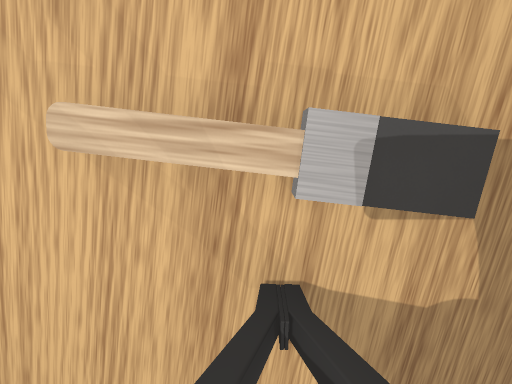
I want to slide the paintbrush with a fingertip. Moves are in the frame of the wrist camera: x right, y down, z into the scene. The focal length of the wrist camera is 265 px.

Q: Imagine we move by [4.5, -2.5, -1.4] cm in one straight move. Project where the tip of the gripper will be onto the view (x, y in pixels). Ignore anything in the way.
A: [395, 247]

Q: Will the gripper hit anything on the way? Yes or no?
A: No

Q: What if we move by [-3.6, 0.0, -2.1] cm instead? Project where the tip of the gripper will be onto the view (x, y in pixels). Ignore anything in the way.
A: [187, 317]

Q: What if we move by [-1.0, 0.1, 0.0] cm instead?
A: [256, 296]

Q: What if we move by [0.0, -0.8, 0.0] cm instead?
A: [279, 277]
